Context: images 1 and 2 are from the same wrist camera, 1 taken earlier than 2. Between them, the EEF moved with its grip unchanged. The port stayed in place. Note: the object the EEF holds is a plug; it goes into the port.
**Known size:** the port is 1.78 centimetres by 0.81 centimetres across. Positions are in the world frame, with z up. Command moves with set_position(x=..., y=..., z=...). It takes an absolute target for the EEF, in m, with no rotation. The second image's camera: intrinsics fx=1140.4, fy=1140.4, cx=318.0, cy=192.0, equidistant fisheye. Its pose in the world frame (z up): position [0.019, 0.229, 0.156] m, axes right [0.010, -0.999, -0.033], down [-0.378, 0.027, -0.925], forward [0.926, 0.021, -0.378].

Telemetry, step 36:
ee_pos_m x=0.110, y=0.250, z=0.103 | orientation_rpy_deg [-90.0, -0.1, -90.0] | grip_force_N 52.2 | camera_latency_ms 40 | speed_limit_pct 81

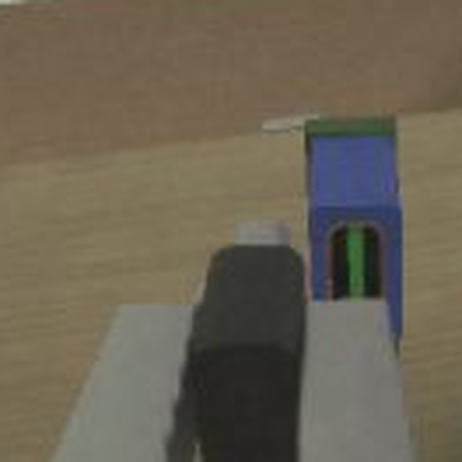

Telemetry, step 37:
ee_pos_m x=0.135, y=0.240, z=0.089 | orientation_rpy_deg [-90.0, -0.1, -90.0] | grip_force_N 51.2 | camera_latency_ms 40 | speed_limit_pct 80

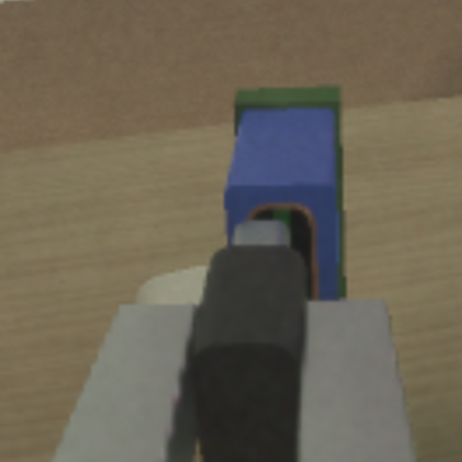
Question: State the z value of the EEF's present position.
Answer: 0.089 m
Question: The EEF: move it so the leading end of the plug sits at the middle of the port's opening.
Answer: set_position(x=0.138, y=0.238, z=0.089)
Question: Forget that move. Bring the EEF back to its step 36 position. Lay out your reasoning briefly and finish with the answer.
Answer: Now at x=0.135, y=0.240, z=0.089
Move by x=-0.025, y=0.010, z=0.014
x: 0.135 - 0.025 = 0.110
y: 0.240 + 0.010 = 0.250
z: 0.089 + 0.014 = 0.103
Answer: set_position(x=0.110, y=0.250, z=0.103)
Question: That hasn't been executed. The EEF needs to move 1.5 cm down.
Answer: set_position(x=0.135, y=0.240, z=0.074)
